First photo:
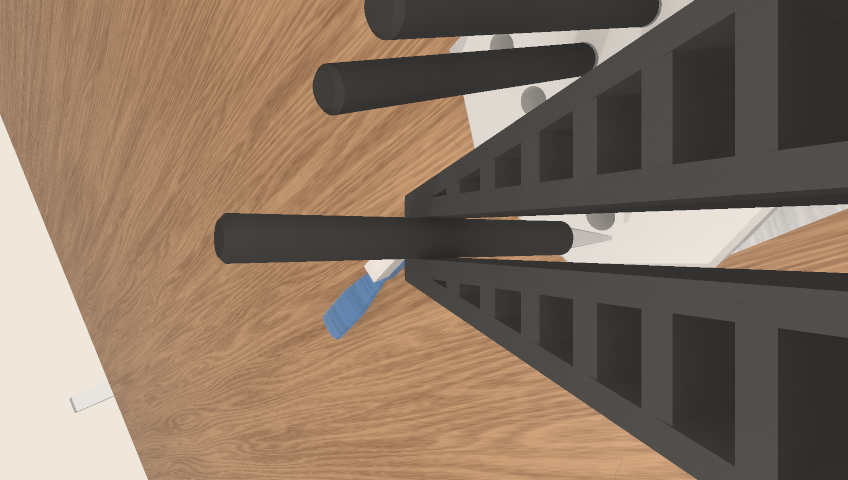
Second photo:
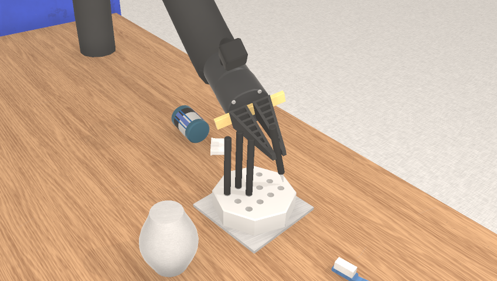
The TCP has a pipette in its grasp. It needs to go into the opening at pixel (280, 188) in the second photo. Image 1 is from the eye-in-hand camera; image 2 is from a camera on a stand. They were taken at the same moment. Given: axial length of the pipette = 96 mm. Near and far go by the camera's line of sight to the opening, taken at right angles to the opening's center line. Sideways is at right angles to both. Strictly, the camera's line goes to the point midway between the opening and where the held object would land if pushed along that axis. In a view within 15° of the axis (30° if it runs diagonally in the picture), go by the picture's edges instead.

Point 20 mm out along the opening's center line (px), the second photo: [282, 174]
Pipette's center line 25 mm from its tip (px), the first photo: [540, 238]
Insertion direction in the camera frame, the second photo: [-0.03, 0.84, 0.55]
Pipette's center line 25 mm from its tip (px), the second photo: [280, 168]
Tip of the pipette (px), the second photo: [283, 181]
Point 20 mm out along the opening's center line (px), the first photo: [558, 236]
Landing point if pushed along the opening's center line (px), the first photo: [619, 232]
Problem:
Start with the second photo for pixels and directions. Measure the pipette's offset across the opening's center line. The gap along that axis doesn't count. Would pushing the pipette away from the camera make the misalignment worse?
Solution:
Yes
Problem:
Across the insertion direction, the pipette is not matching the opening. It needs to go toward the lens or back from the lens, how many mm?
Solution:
Toward the lens, 6.3 mm.
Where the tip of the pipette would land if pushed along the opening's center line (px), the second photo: [282, 184]
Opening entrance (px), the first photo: [600, 215]
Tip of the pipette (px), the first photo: [610, 237]
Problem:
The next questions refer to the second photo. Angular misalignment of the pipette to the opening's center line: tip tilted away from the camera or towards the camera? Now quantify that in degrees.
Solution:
14.9° away
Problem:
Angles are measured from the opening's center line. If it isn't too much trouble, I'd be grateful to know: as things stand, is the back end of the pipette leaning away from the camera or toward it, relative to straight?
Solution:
Toward
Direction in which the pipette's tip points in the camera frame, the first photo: [0.83, 0.00, 0.56]
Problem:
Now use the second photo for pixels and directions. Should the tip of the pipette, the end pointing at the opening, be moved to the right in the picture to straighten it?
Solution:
No
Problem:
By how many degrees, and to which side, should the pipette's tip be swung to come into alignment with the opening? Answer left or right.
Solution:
9.9 degrees, left
